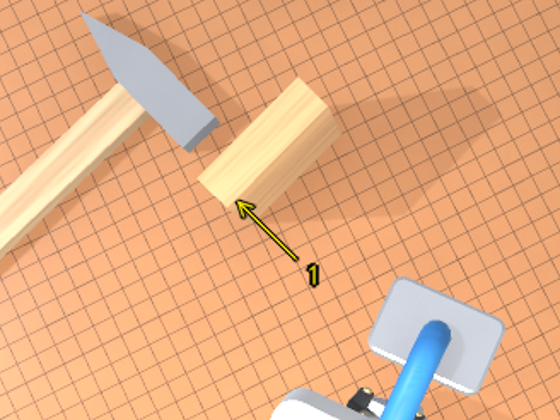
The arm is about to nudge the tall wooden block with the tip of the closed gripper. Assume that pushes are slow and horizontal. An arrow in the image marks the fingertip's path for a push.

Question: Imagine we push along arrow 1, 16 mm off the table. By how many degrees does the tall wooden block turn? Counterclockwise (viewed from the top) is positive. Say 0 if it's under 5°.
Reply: -41
